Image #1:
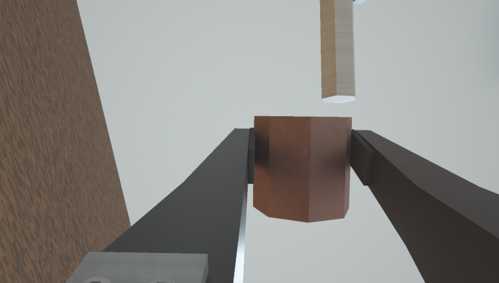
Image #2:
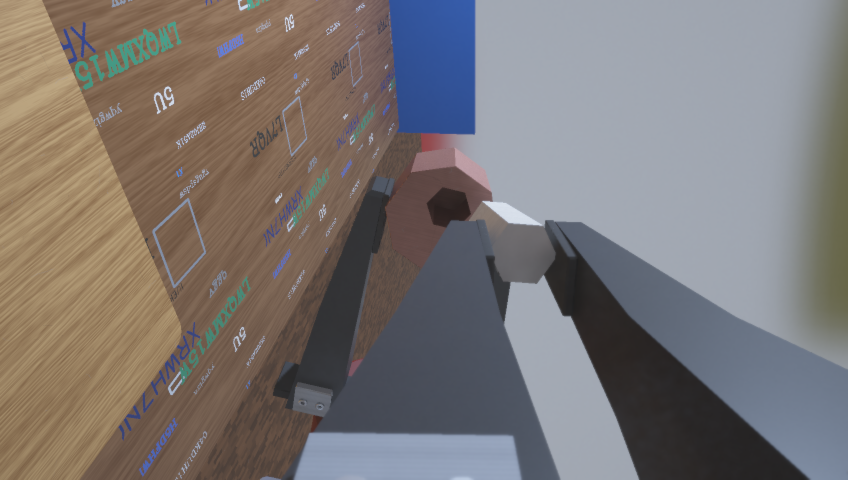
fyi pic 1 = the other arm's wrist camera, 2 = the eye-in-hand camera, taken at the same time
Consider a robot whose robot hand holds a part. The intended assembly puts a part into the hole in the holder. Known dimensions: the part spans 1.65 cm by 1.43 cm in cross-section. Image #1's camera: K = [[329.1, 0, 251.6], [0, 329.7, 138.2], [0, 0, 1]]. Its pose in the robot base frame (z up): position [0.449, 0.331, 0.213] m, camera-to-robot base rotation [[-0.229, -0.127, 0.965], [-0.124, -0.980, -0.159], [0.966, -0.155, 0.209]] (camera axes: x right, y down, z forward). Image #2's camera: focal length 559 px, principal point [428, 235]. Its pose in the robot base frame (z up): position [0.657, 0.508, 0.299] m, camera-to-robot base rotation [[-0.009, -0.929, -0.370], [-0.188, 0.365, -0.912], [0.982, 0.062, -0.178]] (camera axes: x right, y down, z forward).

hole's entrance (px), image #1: [304, 116]
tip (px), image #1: [338, 99]
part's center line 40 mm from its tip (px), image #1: [336, 16]
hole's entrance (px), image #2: [448, 208]
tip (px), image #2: [492, 222]
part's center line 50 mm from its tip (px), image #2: [513, 243]
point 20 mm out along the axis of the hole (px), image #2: [448, 224]
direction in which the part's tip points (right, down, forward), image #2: [0.00, -0.14, 0.99]
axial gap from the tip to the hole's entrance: 8 mm
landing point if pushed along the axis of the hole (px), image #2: [490, 215]
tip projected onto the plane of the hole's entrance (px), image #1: [338, 116]
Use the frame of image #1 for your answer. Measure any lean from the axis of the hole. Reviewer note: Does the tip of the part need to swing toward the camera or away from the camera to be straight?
The tip needs to swing 10° away from the camera.
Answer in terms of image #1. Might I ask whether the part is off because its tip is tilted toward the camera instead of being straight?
Yes
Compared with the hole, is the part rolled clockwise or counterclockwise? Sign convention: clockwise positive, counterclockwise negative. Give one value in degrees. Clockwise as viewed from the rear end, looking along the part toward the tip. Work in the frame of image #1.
-9
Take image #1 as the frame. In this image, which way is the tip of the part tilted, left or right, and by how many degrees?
Right, 2 degrees
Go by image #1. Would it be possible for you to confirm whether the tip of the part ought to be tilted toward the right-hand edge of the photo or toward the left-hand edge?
It ought to be tilted toward the left-hand edge.
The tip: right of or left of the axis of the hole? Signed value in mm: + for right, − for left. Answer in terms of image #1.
15
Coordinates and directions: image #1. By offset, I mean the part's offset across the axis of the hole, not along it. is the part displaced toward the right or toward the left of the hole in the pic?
toward the right
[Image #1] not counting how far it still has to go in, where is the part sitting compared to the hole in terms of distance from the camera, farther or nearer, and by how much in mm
farther, 4 mm
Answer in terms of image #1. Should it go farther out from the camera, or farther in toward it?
Farther in toward the camera, 4 mm.
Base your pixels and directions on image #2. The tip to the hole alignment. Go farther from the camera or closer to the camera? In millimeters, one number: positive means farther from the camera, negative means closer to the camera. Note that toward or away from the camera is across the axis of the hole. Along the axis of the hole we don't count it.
-5
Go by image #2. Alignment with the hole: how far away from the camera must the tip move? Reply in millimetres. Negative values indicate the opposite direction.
-5
